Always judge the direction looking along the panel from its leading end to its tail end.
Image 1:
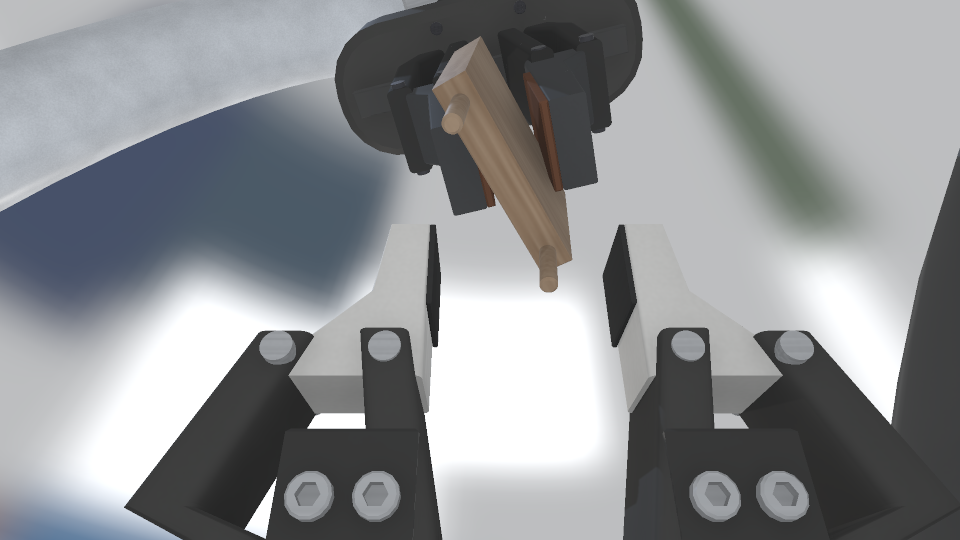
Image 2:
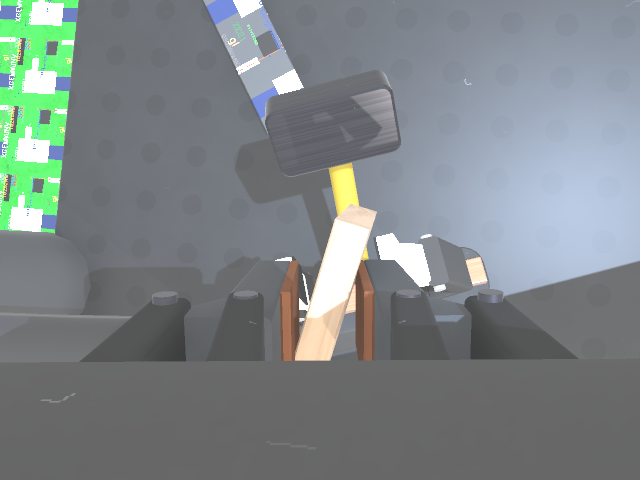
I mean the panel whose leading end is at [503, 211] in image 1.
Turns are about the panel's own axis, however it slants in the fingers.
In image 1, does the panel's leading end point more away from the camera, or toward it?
Toward
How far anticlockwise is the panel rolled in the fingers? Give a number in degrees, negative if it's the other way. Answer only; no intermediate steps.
+17.0
